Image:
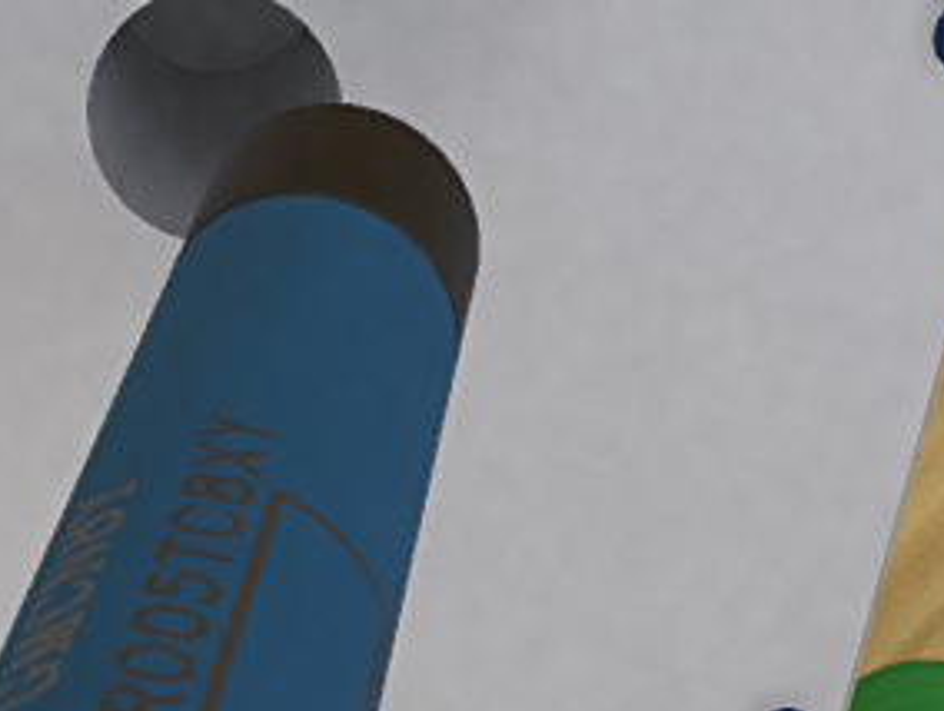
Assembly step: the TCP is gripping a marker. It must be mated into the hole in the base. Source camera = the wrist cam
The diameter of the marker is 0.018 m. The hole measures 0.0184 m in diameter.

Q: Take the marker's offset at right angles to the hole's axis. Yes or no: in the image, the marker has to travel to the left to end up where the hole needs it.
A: Yes
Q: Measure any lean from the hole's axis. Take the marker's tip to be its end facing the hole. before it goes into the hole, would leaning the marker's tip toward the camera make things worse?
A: yes
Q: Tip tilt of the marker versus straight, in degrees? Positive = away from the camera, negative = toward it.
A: -2°
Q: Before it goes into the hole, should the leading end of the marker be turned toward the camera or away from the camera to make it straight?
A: away
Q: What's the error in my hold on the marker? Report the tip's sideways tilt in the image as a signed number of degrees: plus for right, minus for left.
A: 11°
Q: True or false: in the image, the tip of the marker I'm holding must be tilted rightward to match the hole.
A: False
